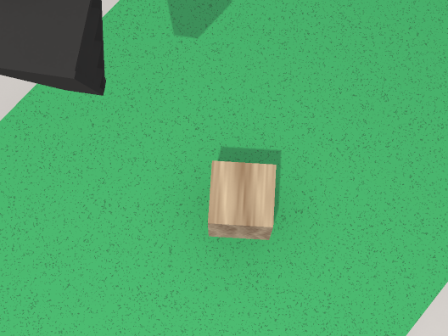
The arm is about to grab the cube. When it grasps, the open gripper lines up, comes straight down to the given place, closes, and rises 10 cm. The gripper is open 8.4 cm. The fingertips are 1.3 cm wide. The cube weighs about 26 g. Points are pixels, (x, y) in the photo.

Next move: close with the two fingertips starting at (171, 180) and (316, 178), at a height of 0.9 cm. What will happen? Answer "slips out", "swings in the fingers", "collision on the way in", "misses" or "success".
success
